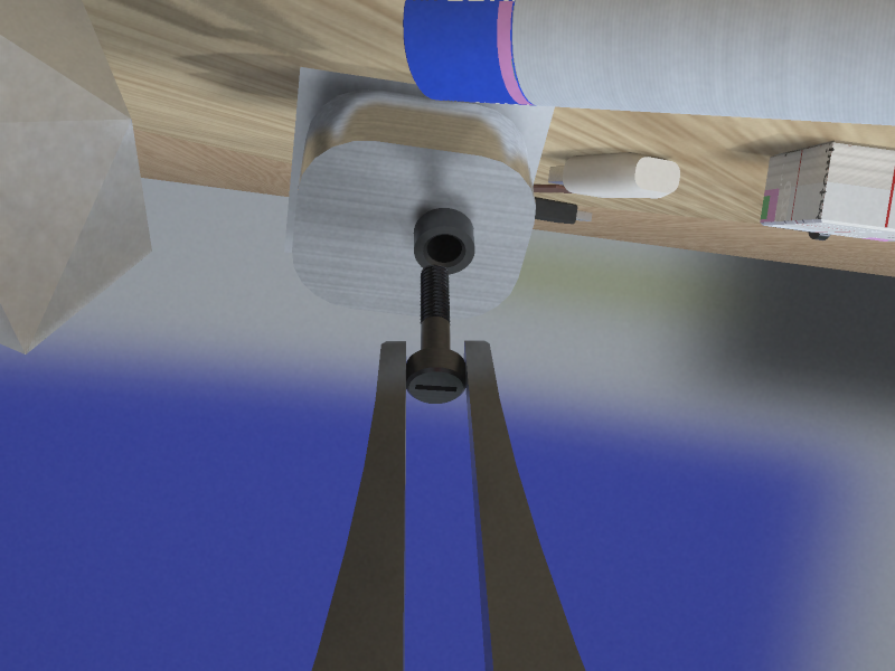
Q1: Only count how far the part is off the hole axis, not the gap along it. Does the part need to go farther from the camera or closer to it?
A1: Farther from the camera, by 1.6 mm.

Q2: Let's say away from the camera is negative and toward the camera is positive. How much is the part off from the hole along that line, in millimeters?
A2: +1.6 mm

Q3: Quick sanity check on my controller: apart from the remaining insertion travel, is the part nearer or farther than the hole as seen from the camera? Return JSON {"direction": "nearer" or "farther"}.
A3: {"direction": "nearer"}

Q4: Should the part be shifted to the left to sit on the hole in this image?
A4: No

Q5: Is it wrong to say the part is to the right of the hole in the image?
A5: Yes

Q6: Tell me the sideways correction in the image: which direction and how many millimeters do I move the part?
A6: Right, 1.9 mm

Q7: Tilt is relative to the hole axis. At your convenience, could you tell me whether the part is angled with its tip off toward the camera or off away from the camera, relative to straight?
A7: Toward

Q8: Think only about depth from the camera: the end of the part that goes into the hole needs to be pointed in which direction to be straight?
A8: Away from the camera
